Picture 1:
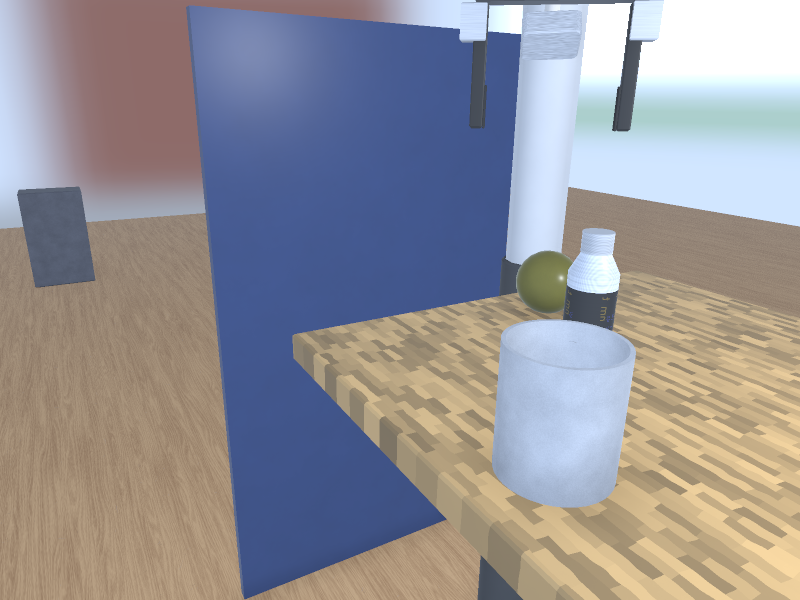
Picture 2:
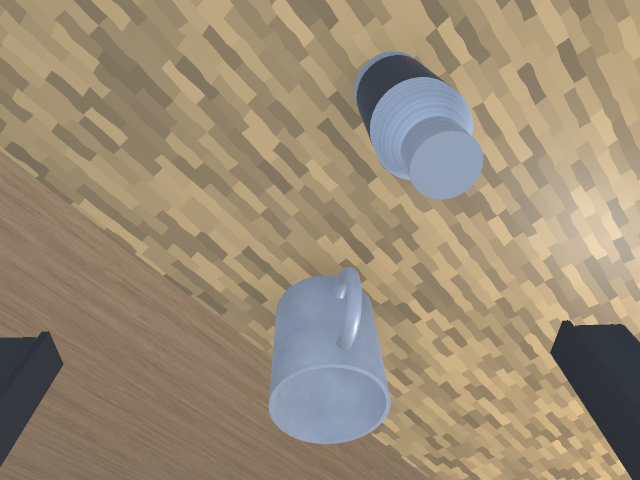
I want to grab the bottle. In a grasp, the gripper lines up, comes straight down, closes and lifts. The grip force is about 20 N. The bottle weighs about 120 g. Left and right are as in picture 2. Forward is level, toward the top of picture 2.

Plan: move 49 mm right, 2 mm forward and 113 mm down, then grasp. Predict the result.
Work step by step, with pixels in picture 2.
Open fingertips: [295, 150] and [539, 147]
Their height above the table: 101 mm
Way in: clear.
The fingers overlap it by 26 mm from their tips.
Width at the pads: 33 mm
Once gripped, the pads press on it about 25° from head-on.
Weight: about 120 g
Center of mass: [408, 114], 2 mm horizontally from the middle of where it's gripped
The pads can hold that.
Answer: It's held firmly, and lifts cleanly.

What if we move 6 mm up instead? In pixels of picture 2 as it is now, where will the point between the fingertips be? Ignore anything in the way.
[310, 363]

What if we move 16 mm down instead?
[309, 295]
